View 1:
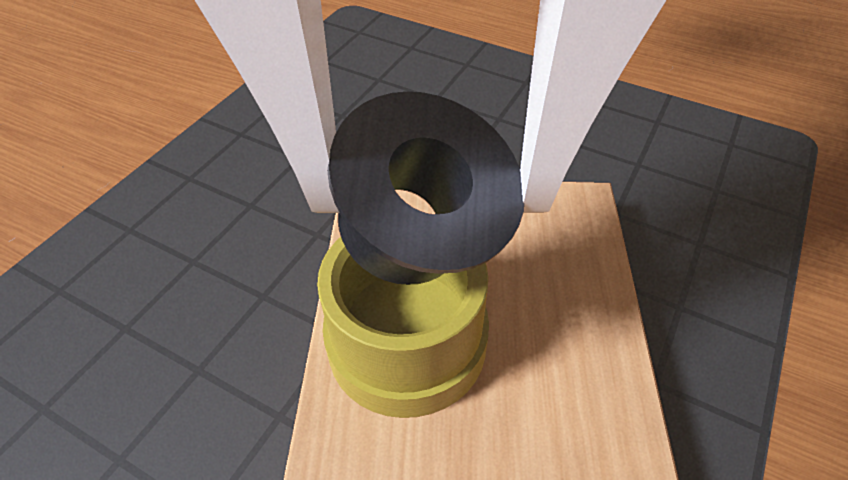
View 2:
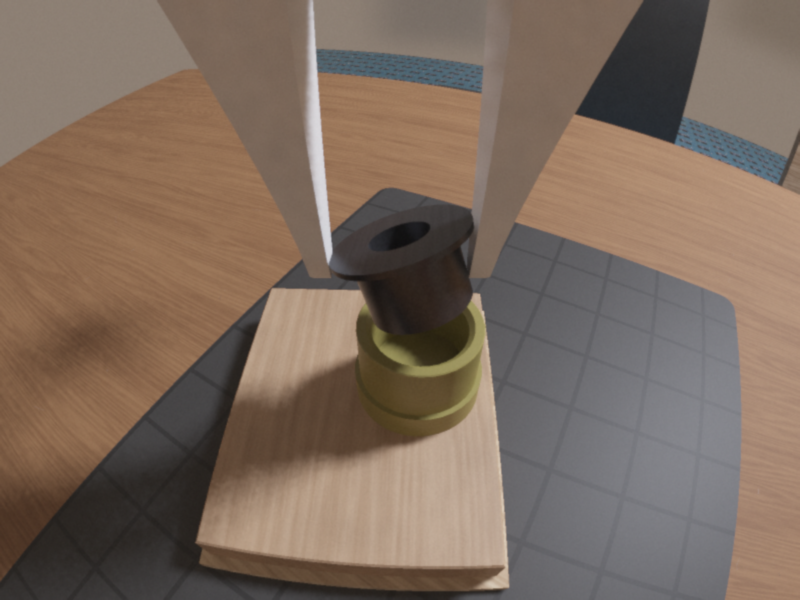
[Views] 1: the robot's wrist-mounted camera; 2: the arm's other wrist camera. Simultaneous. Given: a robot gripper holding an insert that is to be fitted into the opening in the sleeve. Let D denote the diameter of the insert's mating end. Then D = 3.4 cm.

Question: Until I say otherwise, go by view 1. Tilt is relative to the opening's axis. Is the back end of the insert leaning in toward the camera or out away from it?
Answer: toward

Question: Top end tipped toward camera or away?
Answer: toward

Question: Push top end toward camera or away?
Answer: away

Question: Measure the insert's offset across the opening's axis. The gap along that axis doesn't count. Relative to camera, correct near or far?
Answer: Near

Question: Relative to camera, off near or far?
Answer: Far

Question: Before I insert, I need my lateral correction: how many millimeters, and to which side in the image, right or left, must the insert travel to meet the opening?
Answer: 0.6 mm, left

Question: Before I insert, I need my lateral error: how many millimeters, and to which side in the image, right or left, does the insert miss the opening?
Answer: 0.6 mm, right

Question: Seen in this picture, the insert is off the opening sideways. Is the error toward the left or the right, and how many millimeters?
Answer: Toward the right, 0.6 mm

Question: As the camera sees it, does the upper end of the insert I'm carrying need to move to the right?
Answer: No

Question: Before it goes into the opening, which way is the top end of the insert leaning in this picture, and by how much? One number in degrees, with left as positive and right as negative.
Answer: -17°

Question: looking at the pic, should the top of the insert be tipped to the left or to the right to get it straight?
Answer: left
